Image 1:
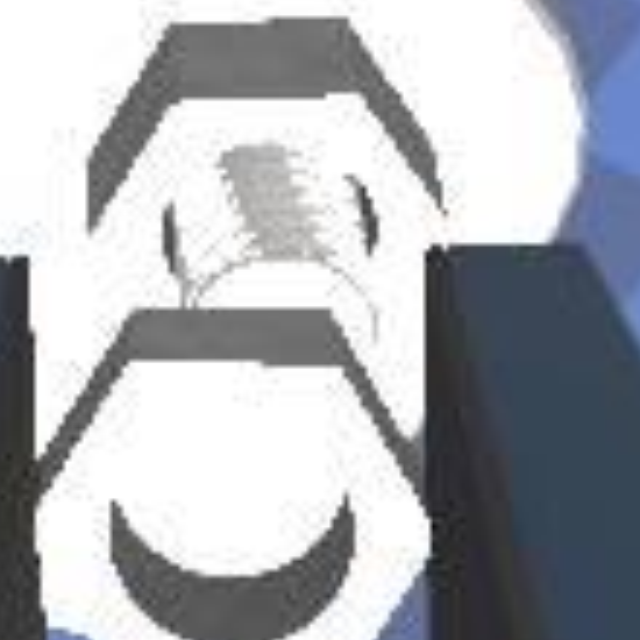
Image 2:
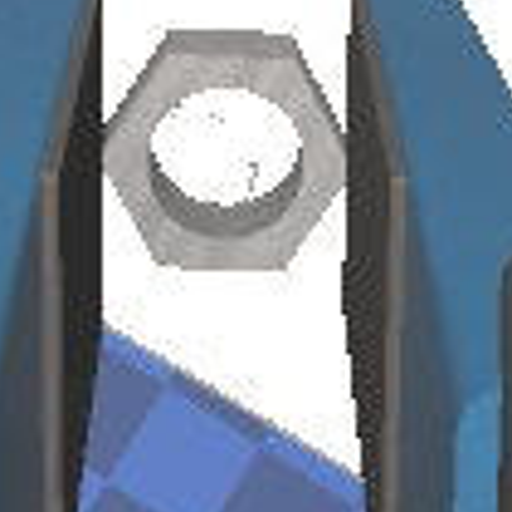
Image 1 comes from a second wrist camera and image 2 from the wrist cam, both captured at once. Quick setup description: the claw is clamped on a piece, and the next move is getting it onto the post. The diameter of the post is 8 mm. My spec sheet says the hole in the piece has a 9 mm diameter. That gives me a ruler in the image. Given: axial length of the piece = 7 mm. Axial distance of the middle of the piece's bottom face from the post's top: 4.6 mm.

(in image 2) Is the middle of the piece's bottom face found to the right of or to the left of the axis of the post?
right

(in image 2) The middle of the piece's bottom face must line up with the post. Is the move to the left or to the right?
left

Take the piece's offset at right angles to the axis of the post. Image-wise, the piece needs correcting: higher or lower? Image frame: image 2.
Lower

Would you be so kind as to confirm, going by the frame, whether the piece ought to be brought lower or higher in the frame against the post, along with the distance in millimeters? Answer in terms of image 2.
Lower, 2 mm

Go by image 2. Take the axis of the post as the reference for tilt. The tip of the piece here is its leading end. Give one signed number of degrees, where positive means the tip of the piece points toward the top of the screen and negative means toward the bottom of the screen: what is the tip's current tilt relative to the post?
17

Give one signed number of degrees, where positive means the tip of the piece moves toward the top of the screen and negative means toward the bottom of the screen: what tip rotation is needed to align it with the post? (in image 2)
-17
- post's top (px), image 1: (280, 338)
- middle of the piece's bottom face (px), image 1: (229, 465)
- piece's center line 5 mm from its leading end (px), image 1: (230, 515)
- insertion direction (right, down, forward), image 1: [0.02, -0.48, 0.88]
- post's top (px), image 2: (191, 173)
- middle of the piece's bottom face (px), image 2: (226, 132)
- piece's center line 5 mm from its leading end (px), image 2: (225, 156)
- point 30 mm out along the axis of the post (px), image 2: (165, 177)
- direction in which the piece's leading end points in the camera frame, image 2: [-0.01, -0.27, 0.96]
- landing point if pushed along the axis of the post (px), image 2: (228, 132)
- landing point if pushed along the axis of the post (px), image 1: (223, 392)

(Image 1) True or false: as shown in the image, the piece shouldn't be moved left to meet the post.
True

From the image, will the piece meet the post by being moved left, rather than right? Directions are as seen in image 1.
No
